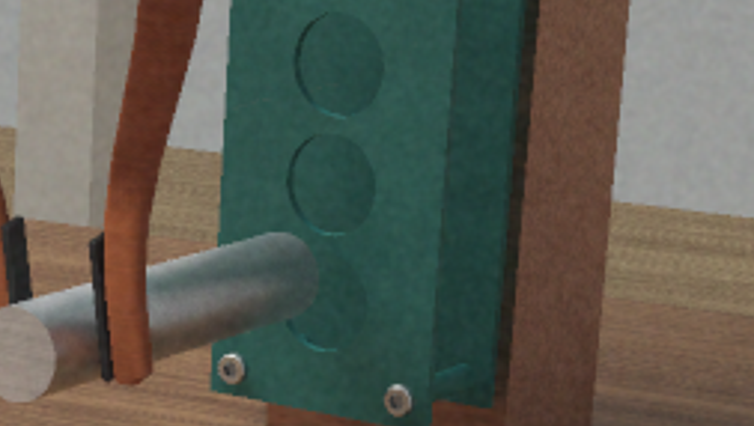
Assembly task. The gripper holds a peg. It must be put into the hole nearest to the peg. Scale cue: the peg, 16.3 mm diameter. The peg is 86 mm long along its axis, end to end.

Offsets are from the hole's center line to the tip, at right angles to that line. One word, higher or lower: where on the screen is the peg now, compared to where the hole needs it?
higher
